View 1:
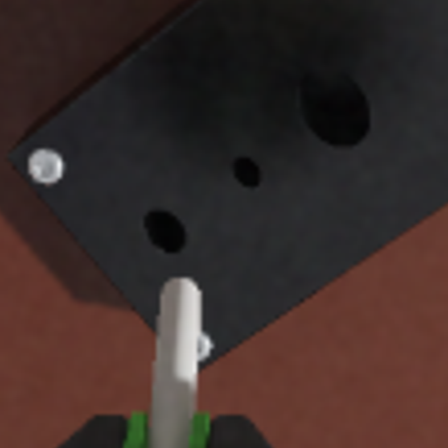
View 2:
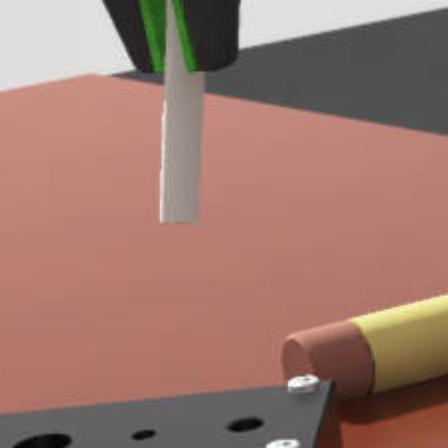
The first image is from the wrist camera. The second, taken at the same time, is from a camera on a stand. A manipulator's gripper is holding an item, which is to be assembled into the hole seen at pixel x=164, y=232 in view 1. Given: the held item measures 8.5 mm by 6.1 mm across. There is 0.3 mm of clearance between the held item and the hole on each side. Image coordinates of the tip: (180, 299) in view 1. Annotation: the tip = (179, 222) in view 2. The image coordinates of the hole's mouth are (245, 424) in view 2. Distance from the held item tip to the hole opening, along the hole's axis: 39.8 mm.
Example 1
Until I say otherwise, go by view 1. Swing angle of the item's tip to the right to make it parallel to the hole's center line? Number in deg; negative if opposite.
6
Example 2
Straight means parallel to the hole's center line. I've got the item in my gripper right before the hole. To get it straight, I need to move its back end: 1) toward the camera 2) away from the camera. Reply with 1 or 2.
1
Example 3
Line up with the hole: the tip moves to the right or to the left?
left
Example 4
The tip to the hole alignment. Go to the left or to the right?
left
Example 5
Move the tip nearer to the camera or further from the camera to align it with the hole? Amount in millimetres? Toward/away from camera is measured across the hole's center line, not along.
5.3 mm further
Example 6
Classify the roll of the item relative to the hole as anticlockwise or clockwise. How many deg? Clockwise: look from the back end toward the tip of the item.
37 degrees clockwise
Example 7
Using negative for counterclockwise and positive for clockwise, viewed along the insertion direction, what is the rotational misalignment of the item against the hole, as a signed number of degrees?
+37°
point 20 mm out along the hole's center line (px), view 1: (152, 272)
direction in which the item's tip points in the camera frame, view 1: [0.00, -0.71, 0.71]
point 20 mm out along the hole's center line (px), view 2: (232, 322)
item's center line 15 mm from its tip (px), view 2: (182, 142)
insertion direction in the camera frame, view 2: [0.09, 0.97, 0.21]
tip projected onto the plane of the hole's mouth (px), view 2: (206, 426)
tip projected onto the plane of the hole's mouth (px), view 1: (201, 215)
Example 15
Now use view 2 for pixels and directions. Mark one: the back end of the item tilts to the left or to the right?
right
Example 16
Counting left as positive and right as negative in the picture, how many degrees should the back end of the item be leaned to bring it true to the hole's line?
9°
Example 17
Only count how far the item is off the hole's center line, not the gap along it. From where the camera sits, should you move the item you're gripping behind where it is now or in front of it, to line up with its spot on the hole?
In front
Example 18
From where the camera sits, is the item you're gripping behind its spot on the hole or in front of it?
Behind
